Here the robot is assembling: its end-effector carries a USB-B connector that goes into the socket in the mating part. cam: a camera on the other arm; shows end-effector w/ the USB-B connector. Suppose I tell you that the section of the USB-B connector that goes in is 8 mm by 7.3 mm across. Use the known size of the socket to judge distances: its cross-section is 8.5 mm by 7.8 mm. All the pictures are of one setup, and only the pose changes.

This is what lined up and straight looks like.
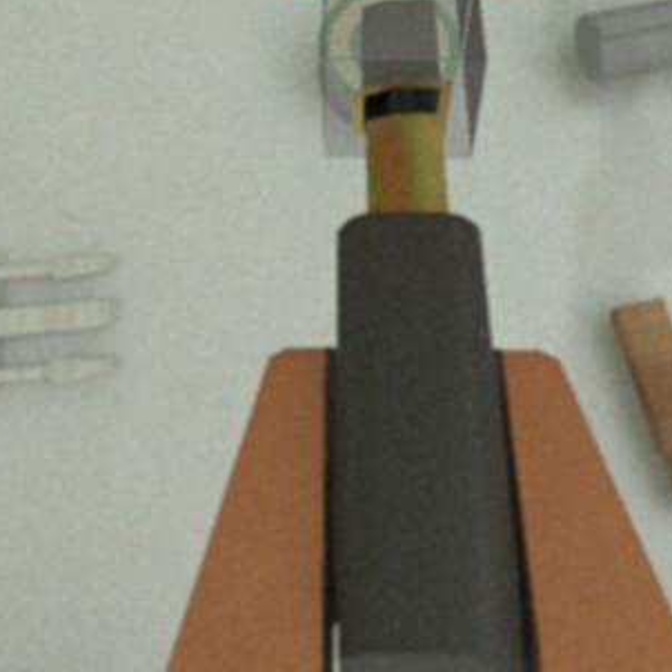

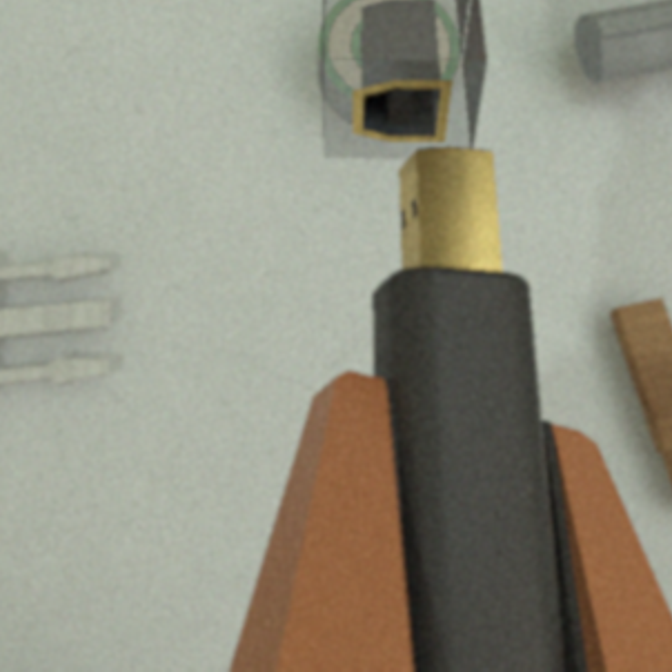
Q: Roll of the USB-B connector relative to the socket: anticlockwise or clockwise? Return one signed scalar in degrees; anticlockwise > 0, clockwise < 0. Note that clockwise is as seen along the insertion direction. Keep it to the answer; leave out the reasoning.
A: -14.0
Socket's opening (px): (400, 112)
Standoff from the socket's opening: 6.5 mm

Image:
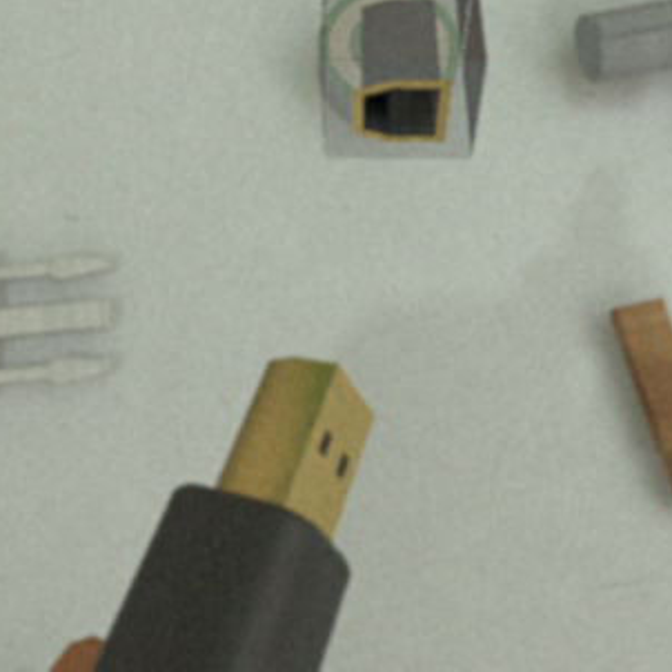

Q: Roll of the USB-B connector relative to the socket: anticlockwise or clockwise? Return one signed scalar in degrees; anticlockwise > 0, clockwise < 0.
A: 24.1
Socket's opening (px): (400, 112)
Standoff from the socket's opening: 28.9 mm

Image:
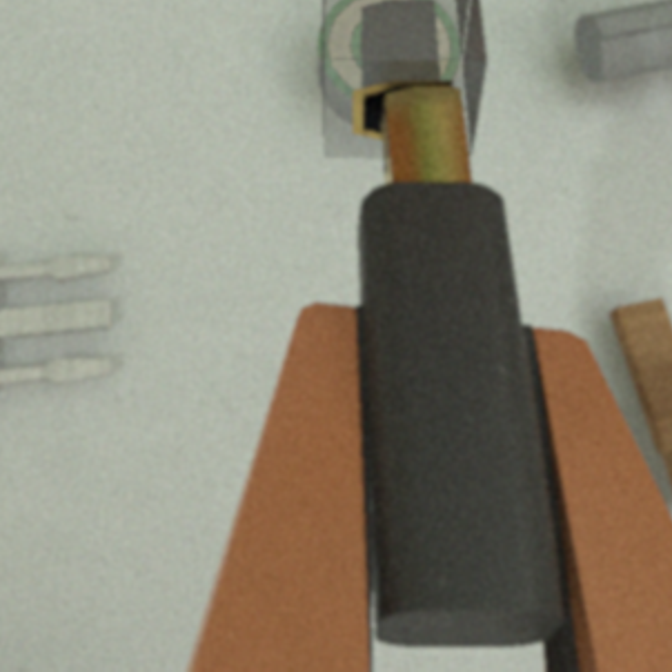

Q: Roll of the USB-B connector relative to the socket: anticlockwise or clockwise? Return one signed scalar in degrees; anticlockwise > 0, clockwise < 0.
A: -2.8
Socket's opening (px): (400, 112)
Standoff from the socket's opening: 0.6 mm

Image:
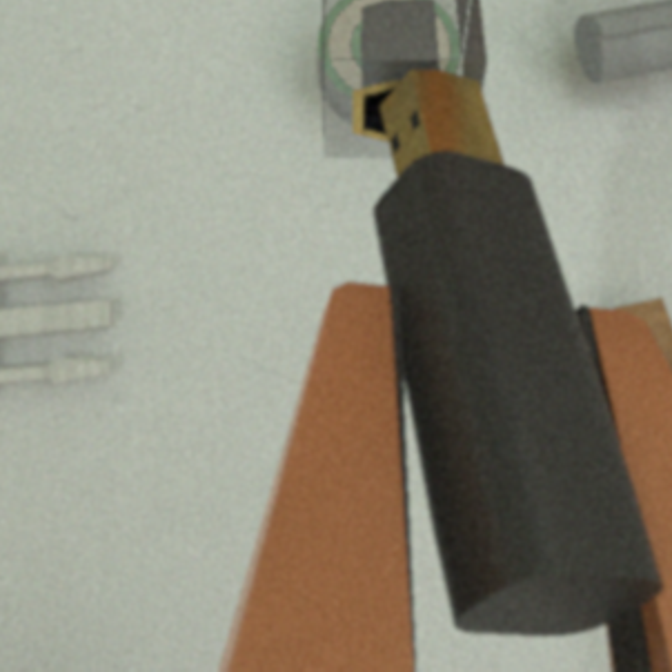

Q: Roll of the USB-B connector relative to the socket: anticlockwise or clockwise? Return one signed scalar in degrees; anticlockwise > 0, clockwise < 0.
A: -29.4
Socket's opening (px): (400, 112)
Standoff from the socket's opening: 0.9 mm

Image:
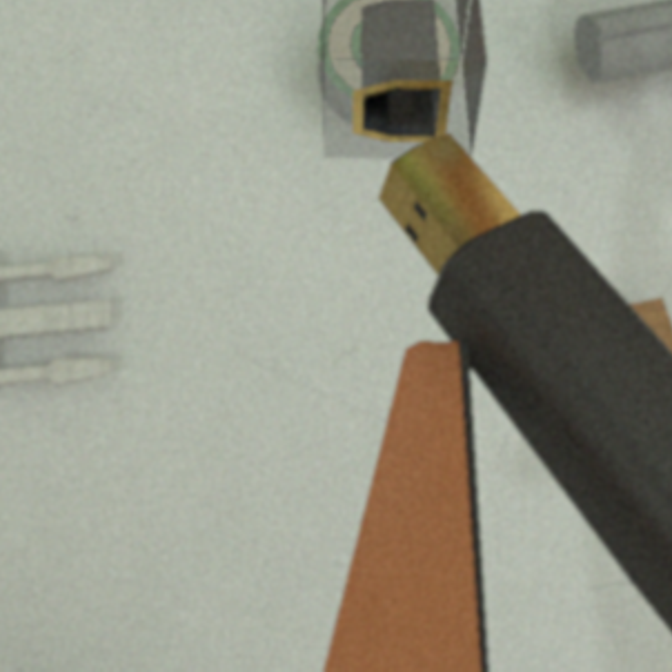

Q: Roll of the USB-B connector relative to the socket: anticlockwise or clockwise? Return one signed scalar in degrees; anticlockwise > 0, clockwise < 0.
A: -13.1
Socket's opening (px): (400, 112)
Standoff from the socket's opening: 4.6 mm
